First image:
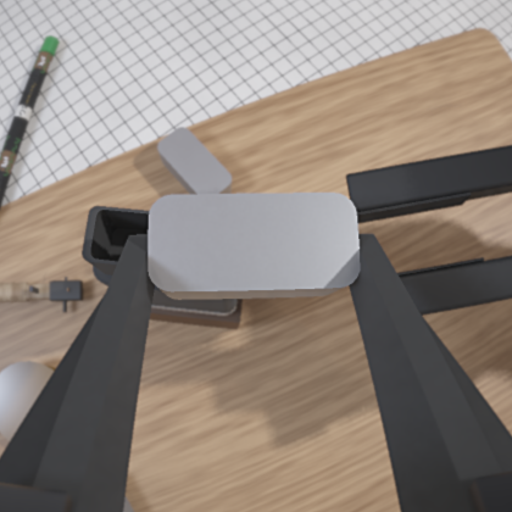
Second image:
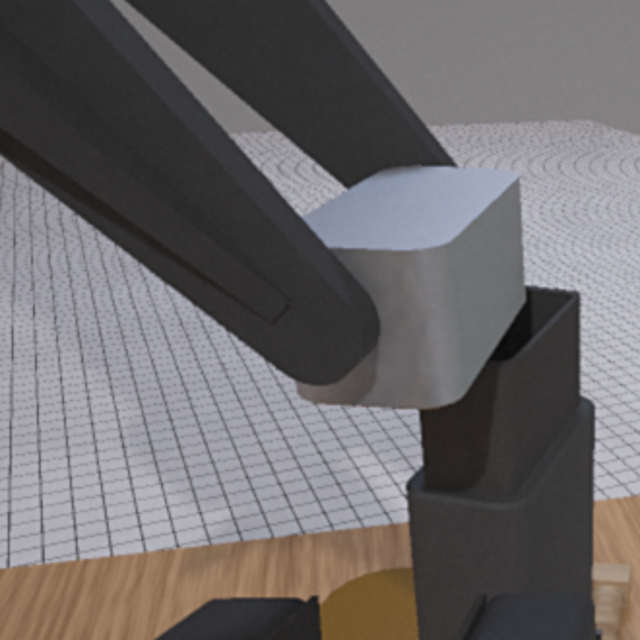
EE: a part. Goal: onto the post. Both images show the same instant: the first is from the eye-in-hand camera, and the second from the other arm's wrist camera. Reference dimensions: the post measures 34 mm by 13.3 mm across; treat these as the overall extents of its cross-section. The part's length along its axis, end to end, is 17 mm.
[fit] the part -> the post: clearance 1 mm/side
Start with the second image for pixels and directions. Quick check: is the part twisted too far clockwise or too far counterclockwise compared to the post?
counterclockwise
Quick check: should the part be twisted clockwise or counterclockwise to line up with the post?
clockwise
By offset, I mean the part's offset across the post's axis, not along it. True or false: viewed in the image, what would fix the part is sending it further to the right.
True
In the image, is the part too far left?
Yes
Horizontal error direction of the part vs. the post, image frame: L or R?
L
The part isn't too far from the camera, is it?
No, it isn't.
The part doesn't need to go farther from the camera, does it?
Yes, it does.
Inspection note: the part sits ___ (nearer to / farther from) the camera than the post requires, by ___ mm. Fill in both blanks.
Nearer to, 18 mm
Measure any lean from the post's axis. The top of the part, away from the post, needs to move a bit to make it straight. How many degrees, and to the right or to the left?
2° to the right
